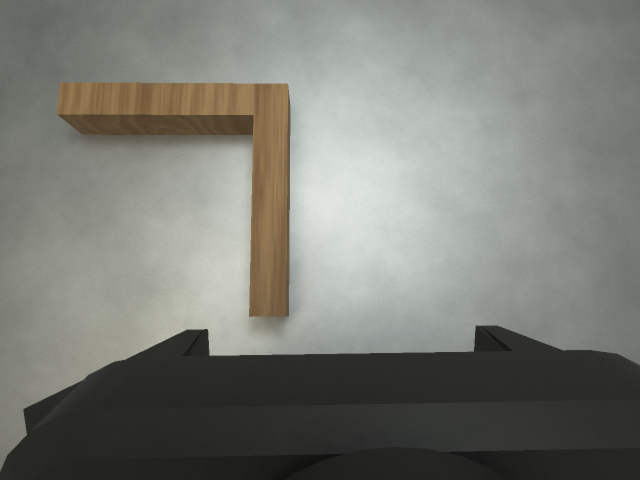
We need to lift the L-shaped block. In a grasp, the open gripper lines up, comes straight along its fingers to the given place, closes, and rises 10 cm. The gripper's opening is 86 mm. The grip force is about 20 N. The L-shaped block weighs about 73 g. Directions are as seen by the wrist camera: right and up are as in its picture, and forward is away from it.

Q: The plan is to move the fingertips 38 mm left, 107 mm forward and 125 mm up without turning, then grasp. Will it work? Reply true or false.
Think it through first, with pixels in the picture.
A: Open fingertips: (191, 81) and (342, 80)
Their height above the table: 23 mm
Way in: a finger hits the L-shaped block at (186, 90).
Answer: false

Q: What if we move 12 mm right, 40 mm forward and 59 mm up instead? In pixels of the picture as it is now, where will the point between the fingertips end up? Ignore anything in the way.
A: (365, 181)

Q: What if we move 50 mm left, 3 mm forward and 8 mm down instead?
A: (192, 368)

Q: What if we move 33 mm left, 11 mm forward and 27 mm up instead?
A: (245, 260)

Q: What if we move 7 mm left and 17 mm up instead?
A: (321, 292)

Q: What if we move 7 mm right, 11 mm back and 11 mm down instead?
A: (366, 390)

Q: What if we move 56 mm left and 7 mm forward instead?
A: (178, 340)

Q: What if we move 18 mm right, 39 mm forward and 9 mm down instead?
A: (380, 345)
